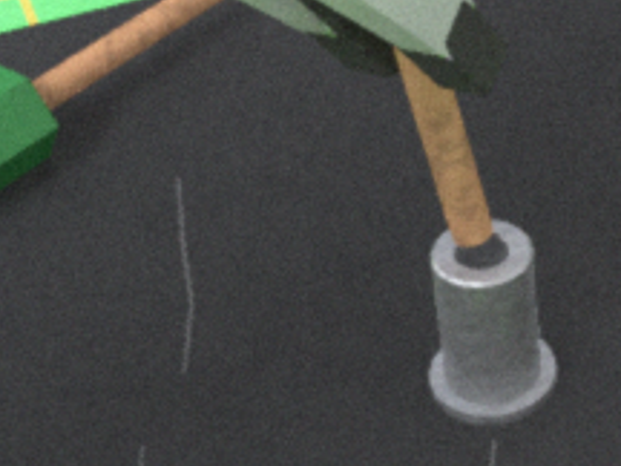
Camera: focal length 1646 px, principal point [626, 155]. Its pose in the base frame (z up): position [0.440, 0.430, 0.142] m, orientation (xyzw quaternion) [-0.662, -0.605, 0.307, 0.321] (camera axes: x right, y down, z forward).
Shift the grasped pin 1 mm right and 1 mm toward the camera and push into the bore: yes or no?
No. Swing the grasped pin's top 9.0° right and 4.2° toward the camera, pivoting on its tip. Then make that move, and guide it straight in.

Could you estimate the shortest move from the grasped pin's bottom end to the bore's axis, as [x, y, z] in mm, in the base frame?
[0.9, 0.9, 0.0]

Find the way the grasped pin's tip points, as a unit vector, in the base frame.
[0.06, 0.16, -0.98]

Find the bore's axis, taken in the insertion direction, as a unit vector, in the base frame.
[0.00, 0.00, -1.00]
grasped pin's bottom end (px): [472, 233]
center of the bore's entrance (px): [481, 250]
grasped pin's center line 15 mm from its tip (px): [444, 138]
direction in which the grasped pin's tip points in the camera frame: [0.18, 0.81, 0.56]
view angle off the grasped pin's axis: 55.0°
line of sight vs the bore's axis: 49.7°
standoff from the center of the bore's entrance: 2 mm
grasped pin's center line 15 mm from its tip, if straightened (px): [463, 140]
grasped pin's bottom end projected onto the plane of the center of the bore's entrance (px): [474, 246]
